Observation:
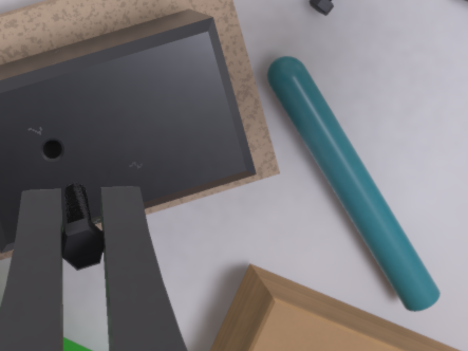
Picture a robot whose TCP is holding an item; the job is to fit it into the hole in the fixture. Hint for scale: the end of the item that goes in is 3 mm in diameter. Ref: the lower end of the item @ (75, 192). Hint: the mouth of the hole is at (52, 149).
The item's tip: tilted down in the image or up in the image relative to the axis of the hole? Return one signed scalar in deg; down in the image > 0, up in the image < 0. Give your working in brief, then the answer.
Tip at (75, 192)
10 mm back along its center line: (78, 218)
If it were straight, that would be at (78, 215)
The difference has a component of 3.2 px down in the image
At about 7.89 px/mm, that's 3.2 / 7.89 = 0.4 mm
Its tail end leans asin(0.4 / 10) = 2° that way, so its tip points up in the image
So: -2

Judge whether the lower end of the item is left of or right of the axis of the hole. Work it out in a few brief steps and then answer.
Tip at (75, 192), hole at (52, 149)
Gap along the axis ≈ 32.6 mm
Pushed straight in, it lands at (67, 138)
Its miss has a component of 14.9 px right
Scale that way ≈ 5.65 px/mm
Offset = 14.9 / 5.65 = 2.6 mm
So: Right

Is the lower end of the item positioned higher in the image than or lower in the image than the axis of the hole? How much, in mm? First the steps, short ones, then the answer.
Tip at (75, 192), hole at (52, 149)
Gap along the axis ≈ 32.6 mm
Pushed straight in, it lands at (67, 138)
Its miss has a component of 11.3 px up in the image
Scale that way ≈ 5.56 px/mm
Offset = 11.3 / 5.56 = 2.0 mm
So: Higher, 2.0 mm
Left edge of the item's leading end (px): (64, 192)
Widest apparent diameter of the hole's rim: 19 px
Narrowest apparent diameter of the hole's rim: 19 px
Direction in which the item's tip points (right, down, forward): [-0.08, -0.12, 0.99]
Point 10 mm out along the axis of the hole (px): (53, 164)
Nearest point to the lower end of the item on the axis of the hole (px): (56, 207)
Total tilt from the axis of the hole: 2 deg
